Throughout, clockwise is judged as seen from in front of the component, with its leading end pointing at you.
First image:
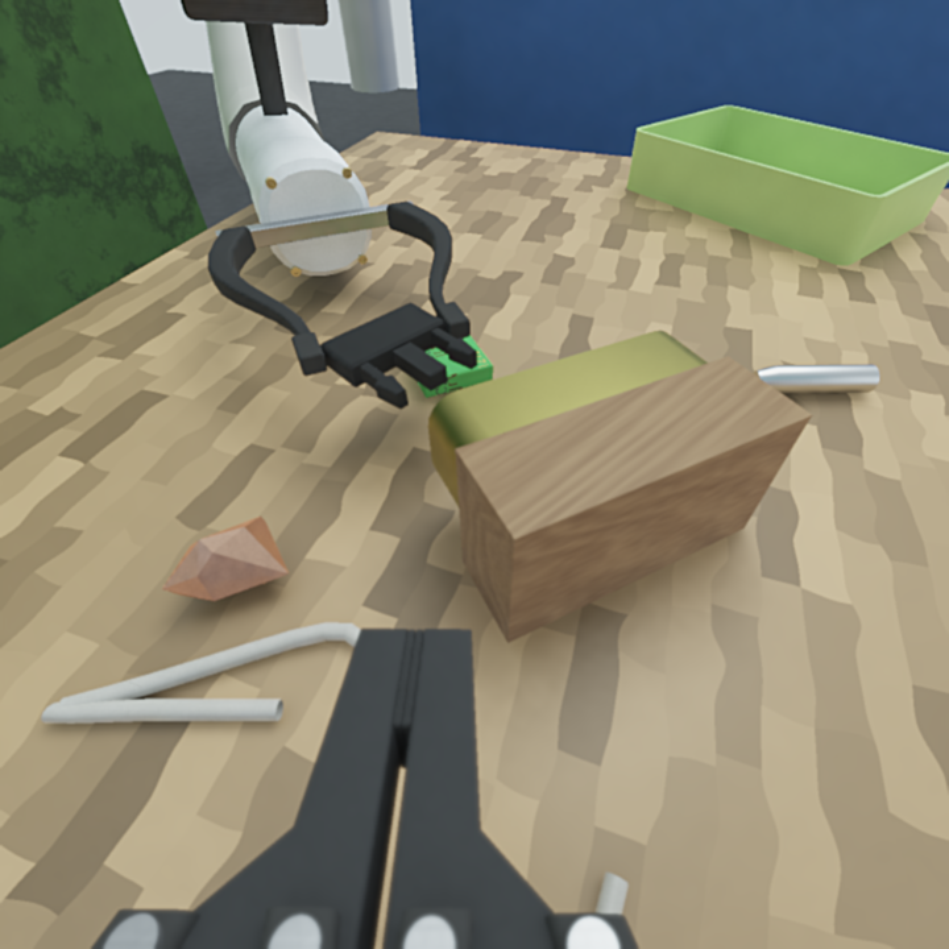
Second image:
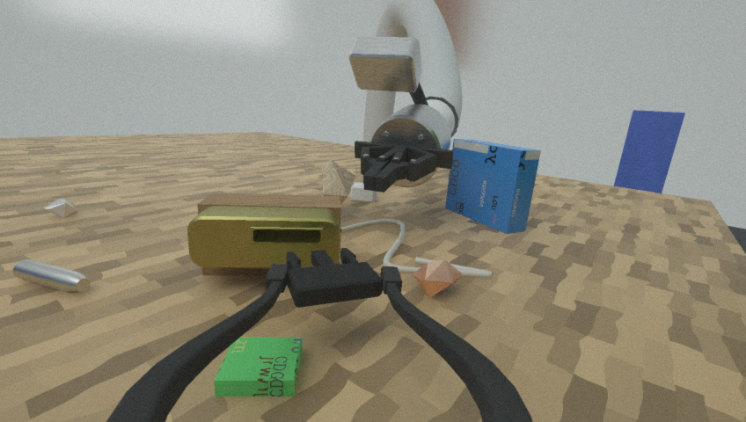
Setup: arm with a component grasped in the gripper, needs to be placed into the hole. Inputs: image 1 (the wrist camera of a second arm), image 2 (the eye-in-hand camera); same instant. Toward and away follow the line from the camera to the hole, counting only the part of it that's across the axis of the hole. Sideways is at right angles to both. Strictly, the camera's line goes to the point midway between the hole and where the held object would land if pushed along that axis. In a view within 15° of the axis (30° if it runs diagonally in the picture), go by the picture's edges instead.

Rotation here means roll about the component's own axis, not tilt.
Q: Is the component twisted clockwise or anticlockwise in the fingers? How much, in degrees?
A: anticlockwise, 2°
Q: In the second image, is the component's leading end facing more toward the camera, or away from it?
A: away
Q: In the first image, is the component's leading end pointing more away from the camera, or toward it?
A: toward
